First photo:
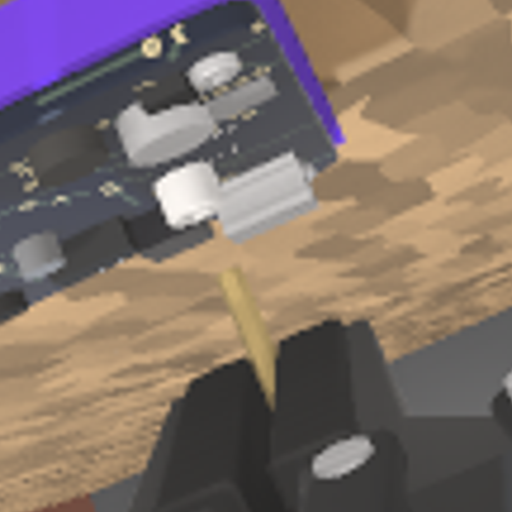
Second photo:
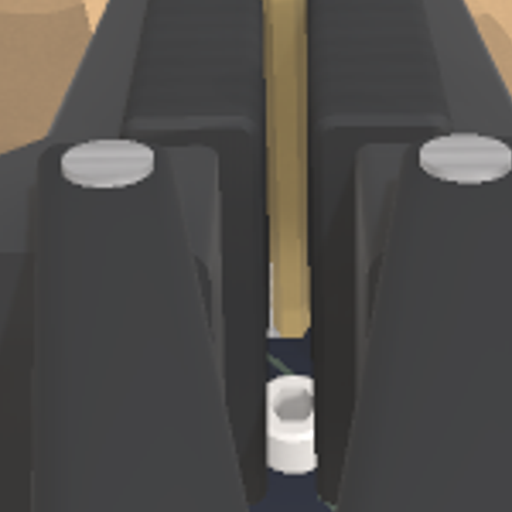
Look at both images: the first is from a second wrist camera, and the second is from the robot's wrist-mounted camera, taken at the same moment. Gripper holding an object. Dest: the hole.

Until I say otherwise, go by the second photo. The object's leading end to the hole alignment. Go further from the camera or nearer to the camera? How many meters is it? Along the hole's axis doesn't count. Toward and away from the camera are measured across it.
0.003 m nearer

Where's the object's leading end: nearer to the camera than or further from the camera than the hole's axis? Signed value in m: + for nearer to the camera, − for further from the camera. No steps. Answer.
-0.003

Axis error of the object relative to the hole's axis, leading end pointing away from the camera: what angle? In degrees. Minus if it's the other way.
1
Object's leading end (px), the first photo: x=227, y=271
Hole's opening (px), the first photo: x=199, y=215
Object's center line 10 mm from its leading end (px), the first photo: x=263, y=357
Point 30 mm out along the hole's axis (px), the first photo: x=309, y=482
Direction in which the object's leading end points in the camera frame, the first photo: [-0.39, -0.91, 0.11]
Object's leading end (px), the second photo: x=291, y=325
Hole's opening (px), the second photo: x=293, y=404
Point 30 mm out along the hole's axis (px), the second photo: x=290, y=139
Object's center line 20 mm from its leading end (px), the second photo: x=287, y=152
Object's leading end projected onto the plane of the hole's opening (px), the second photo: x=292, y=374
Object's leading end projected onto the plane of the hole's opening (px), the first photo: x=205, y=218

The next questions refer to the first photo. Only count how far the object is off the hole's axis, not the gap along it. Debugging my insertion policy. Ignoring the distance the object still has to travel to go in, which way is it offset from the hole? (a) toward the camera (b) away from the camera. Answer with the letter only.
b

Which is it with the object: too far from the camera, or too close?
Too far from the camera, 3 mm.
